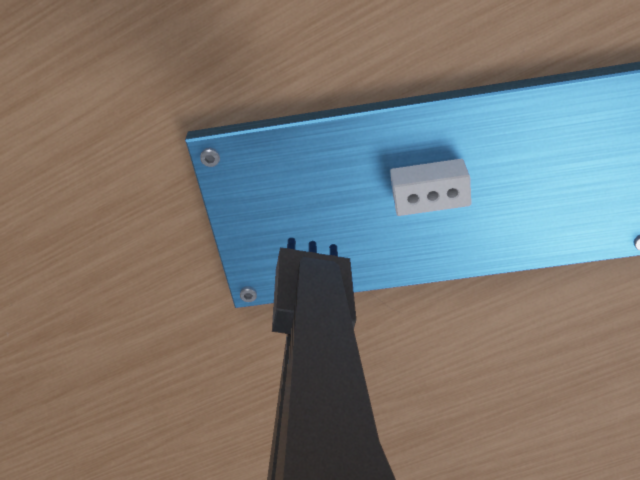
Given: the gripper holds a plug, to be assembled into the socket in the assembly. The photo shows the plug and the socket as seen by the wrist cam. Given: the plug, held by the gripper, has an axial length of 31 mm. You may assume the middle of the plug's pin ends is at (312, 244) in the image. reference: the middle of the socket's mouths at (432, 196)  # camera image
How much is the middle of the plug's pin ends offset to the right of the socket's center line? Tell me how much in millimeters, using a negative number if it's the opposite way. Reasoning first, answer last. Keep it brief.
Leading end at (312, 244), socket at (432, 196)
Gap along the axis ≈ 17.5 mm
Pushed straight in, it lands at (312, 205)
Its miss has a component of 120.5 px left
Scale that way ≈ 3.88 px/mm
Offset = 120.5 / 3.88 = 31.1 mm
Answer: -31.1
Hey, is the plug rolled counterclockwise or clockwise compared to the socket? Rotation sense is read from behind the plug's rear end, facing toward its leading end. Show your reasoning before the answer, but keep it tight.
Across its leading end, its midline runs from (287, 240) to (337, 248)
Matched to the socket, that would run from (287, 247) to (337, 240)
So it's rolled about 20° clockwise
Answer: Clockwise
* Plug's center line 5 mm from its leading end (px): (312, 255)
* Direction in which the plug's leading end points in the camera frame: [-0.01, -0.52, 0.86]
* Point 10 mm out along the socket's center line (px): (438, 217)
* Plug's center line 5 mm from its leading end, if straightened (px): (312, 256)
